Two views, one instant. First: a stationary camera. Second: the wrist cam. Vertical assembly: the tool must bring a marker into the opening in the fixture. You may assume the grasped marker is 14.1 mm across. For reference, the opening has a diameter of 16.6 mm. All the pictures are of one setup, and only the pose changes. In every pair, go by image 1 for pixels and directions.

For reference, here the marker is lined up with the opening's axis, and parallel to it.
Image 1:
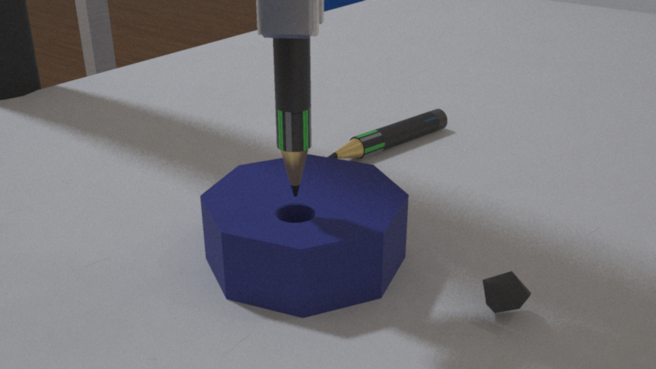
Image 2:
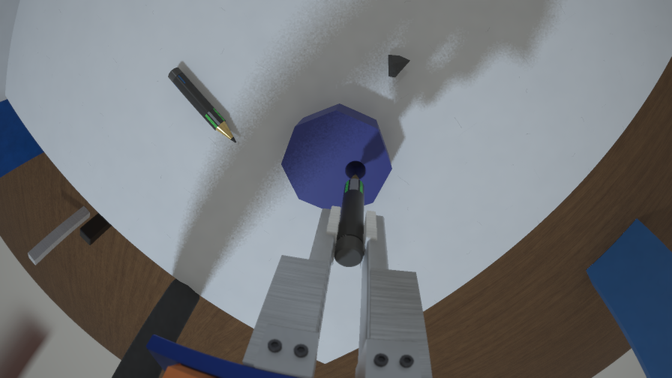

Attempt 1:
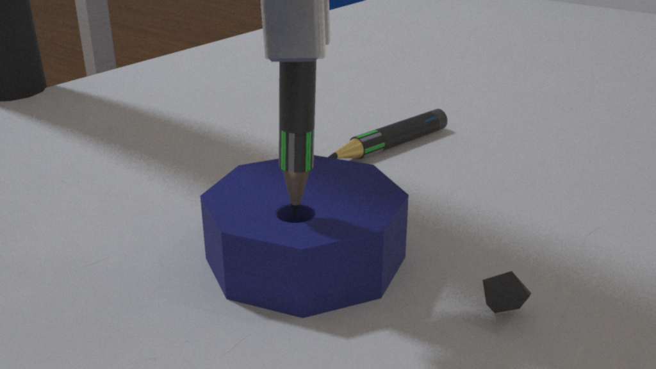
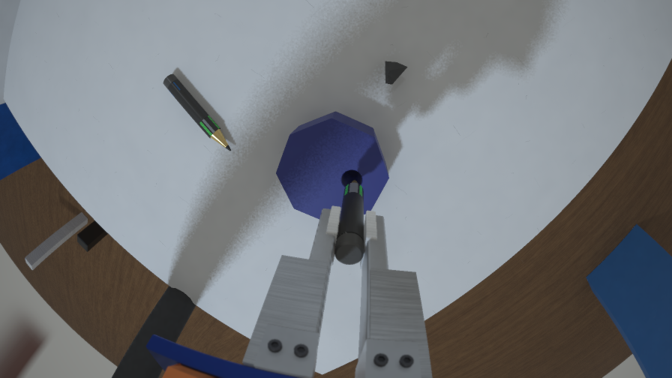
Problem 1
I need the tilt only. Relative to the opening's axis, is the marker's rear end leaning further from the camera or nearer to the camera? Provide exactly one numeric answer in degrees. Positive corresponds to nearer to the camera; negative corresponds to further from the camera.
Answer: 0
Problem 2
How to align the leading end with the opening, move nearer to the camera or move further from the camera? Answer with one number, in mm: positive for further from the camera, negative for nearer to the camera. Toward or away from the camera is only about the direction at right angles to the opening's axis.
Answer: 2.2
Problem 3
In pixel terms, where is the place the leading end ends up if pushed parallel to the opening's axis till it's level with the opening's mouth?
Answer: (295, 215)

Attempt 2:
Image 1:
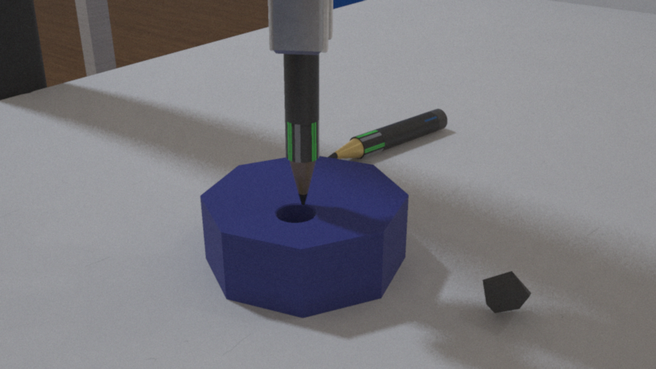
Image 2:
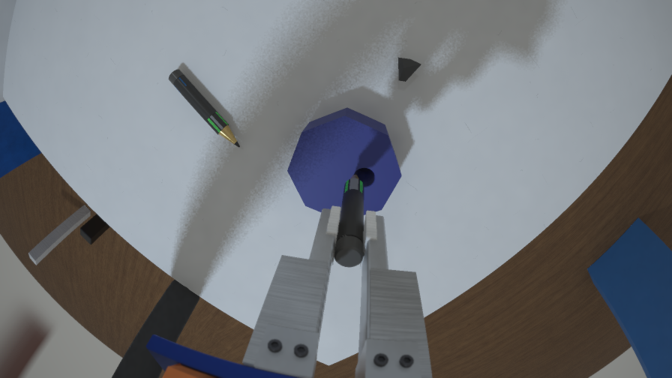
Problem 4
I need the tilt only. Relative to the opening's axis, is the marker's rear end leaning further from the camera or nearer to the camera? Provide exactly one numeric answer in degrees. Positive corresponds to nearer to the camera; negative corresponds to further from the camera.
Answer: 0
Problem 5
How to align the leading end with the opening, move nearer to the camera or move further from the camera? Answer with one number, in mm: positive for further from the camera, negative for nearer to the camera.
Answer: -7.3
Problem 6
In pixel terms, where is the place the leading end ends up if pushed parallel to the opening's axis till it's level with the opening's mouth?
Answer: (303, 204)
